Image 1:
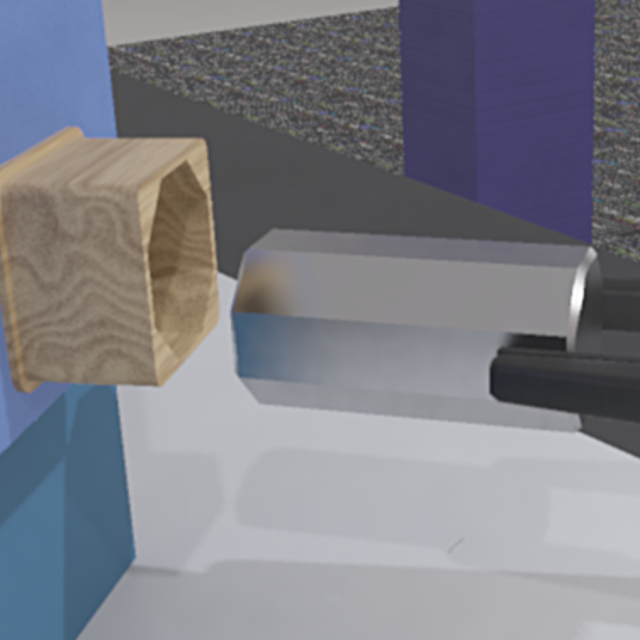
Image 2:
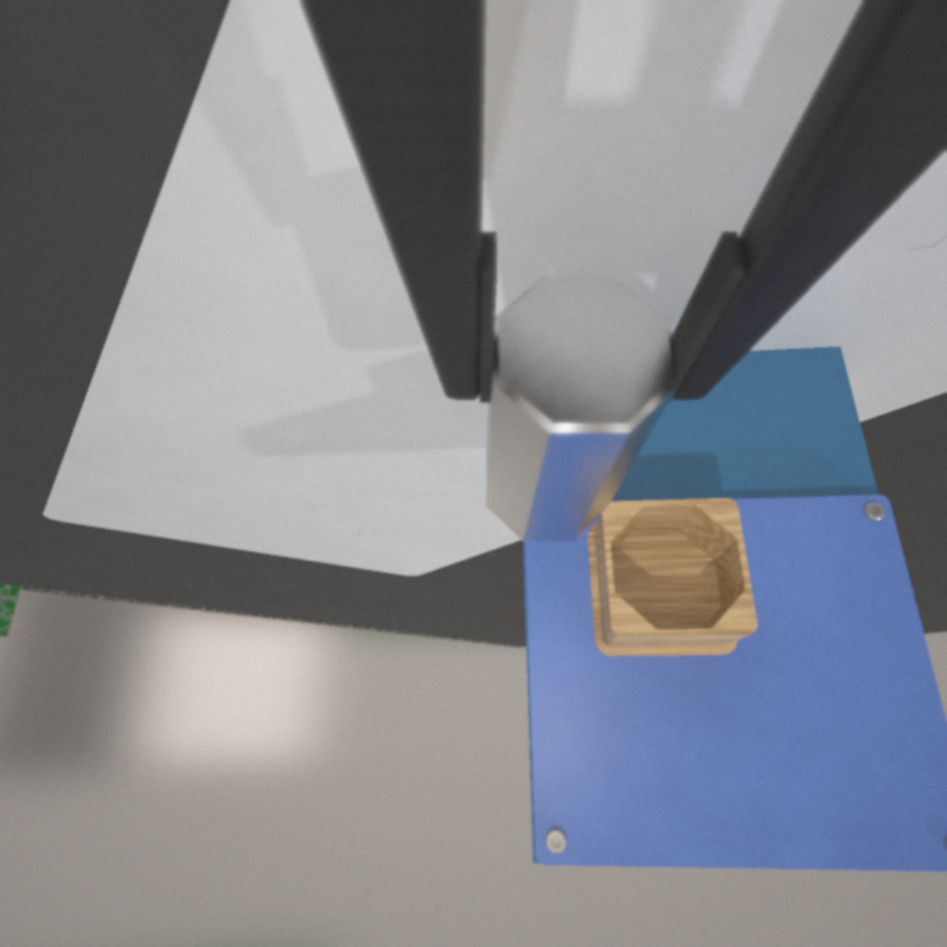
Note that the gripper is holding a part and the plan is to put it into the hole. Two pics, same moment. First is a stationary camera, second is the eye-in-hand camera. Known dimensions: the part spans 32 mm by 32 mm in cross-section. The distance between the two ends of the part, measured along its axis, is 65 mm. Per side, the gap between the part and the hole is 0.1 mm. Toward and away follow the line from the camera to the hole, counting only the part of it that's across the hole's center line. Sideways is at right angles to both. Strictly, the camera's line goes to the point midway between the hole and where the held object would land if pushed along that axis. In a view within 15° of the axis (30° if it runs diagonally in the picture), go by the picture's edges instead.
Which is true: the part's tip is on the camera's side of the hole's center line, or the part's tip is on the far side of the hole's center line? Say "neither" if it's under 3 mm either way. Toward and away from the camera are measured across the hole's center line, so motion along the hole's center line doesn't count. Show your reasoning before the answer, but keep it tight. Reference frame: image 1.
Image 1: tip at [260, 316], hole at [182, 259]
Image 2: tip at [545, 484], hole at [676, 564]
Let g be the gap along the axis, d the offset away from image 1's camera, and s the offset downward in image 1
s ≈ 10.0 mm
In image 1 it looks 15.5 mm out along the axis: 0.94 g + 0.33 d - 0.01 s = 15.5
In image 2 it looks -38.6 mm across the axis (right is positive): -0.92 d - 0.4 s = -38.6
Solving: g = 3.4 mm, d = 37.6 mm
Answer: Far side
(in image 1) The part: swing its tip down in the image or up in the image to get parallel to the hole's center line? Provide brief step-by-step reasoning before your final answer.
Tip at [260, 316]
50 mm back along its center line: [508, 334]
If it were straight, that would be at [512, 324]
The difference has a component of 9.4 px down in the image
At about 5.3 px/mm, that's 9.4 / 5.3 = 1.8 mm
Its back end leans asin(1.8 / 50) = 2° that way, so its tip points up in the image
Answer: Down
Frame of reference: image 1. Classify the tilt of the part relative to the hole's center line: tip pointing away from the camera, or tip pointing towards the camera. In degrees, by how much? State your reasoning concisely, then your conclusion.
If it were straight, the part would be seen about 73° from end-on
It's seen about 69° from end-on
Its back end leans 73 - 69 = 4° towards the camera, so its tip points away from the camera
Answer: Away, 4°
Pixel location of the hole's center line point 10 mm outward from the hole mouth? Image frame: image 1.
[237, 261]
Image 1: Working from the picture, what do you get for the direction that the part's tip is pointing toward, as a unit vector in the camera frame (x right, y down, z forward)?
[-0.95, -0.09, 0.30]
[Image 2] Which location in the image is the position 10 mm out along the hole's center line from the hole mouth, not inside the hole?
[684, 554]
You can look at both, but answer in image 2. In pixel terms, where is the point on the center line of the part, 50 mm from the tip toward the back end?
[571, 391]
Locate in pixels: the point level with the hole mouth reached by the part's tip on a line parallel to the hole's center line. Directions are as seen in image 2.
[545, 488]
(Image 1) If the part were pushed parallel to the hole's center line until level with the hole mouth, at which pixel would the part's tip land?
[245, 315]
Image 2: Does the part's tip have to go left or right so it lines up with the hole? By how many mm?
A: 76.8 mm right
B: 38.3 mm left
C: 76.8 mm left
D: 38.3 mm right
D
